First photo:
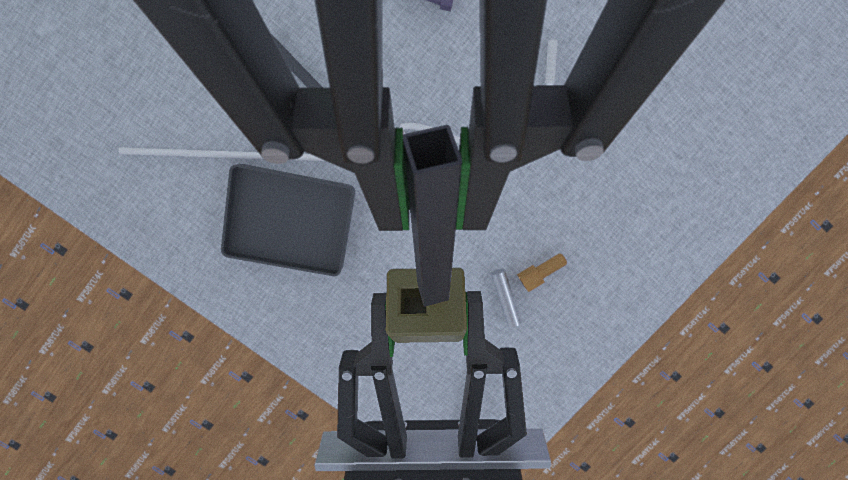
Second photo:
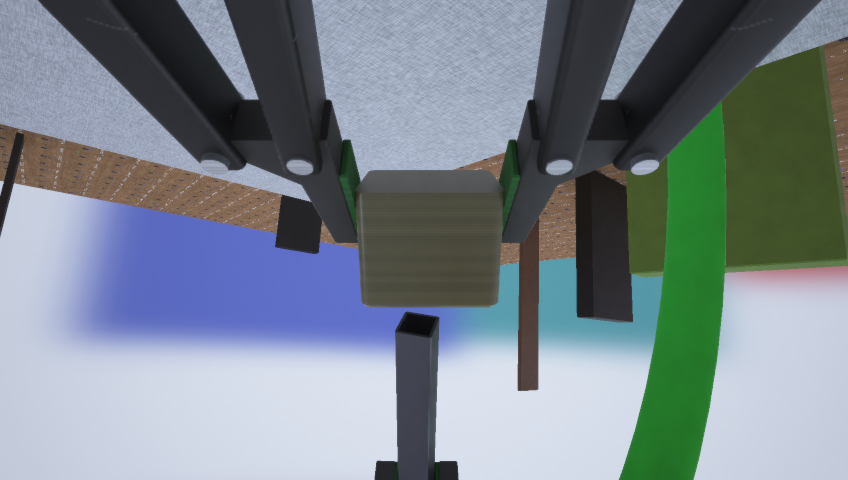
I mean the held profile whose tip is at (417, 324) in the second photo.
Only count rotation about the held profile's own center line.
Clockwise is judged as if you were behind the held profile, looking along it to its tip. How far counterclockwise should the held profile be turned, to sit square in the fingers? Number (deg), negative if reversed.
-14.9
